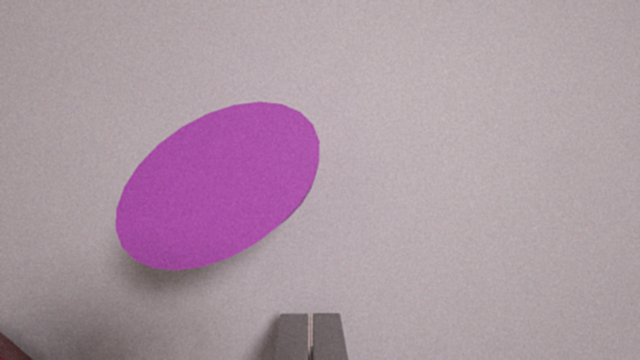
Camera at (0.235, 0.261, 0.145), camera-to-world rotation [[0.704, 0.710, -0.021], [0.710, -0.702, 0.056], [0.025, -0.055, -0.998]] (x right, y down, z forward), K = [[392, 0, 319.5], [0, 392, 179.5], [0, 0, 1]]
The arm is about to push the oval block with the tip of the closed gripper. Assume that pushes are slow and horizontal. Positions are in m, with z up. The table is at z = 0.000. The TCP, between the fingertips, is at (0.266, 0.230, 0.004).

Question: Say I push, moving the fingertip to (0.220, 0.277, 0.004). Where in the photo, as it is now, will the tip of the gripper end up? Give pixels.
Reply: (313, 142)

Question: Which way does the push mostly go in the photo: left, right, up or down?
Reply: up

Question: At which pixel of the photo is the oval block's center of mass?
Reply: (235, 187)

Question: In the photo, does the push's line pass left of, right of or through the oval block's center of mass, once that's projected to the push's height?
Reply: Right of it

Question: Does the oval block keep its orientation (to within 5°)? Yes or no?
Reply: No
